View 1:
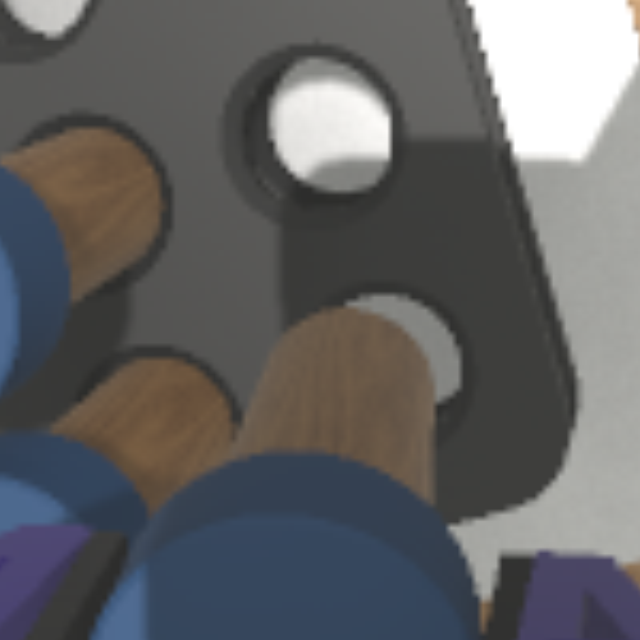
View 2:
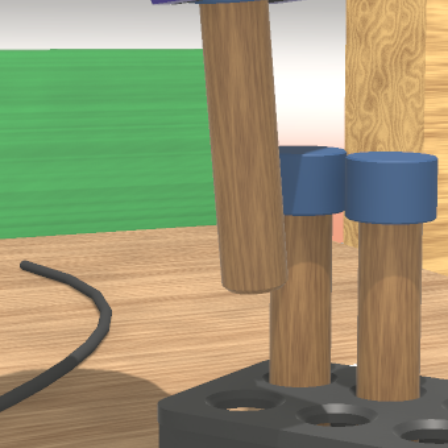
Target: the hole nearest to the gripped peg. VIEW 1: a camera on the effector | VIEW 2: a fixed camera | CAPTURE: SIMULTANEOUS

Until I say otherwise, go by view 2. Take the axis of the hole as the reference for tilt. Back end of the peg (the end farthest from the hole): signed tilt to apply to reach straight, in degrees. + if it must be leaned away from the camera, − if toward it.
5°

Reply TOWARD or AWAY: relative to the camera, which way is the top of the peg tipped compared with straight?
TOWARD

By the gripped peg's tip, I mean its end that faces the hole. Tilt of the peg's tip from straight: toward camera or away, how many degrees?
Away, 5°

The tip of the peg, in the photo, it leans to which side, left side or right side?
right

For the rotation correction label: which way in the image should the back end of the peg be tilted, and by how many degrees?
Right, 5°

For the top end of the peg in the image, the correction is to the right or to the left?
right

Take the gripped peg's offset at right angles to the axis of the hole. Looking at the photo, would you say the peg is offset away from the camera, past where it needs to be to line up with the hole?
No

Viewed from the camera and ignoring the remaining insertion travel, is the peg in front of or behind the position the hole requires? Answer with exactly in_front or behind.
in_front

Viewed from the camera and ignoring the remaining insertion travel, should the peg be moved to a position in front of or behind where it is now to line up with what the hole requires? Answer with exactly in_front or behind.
behind

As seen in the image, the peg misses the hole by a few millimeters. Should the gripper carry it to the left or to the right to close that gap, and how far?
To the left, 2 mm

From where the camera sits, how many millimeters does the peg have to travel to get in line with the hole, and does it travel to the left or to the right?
2 mm, to the left
